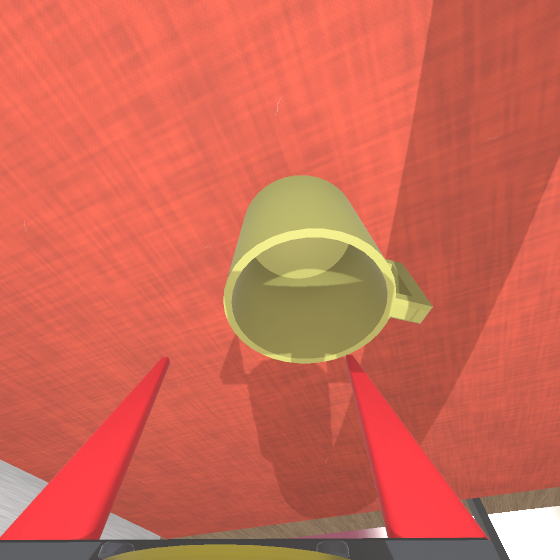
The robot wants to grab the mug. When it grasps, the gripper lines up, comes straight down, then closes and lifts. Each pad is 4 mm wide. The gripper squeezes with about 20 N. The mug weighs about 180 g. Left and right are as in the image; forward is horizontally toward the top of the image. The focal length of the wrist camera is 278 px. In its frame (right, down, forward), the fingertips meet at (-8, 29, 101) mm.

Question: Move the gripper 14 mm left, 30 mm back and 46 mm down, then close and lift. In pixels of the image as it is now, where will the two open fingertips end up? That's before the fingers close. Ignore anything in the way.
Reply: (183, 330) and (298, 328)

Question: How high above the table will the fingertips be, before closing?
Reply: 56 mm

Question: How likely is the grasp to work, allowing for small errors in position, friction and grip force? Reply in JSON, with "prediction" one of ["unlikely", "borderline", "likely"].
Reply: {"prediction": "borderline"}

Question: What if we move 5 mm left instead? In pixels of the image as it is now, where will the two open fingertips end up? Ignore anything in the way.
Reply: (155, 358) and (330, 356)

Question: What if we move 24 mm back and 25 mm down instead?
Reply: (197, 352) and (329, 350)

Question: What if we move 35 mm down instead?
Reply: (194, 300) and (331, 298)

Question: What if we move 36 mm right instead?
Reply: (267, 359) and (444, 357)

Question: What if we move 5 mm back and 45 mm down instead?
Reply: (201, 294) and (326, 292)

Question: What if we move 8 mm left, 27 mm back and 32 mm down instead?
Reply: (185, 344) and (309, 343)

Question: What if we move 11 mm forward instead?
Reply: (162, 339) and (349, 336)

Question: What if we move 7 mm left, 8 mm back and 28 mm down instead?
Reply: (177, 322) and (315, 320)
